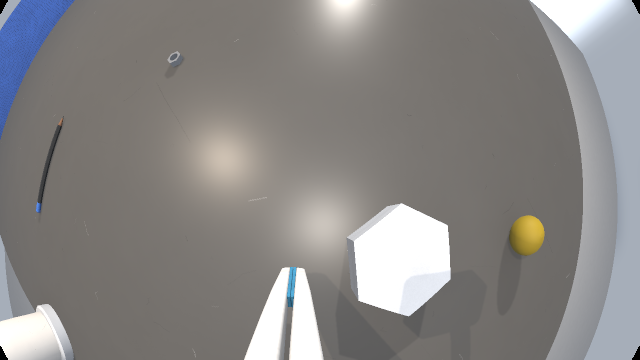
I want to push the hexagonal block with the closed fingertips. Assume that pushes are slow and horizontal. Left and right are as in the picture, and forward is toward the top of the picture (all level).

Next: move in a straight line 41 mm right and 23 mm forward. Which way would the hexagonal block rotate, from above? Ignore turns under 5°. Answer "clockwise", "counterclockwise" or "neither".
clockwise
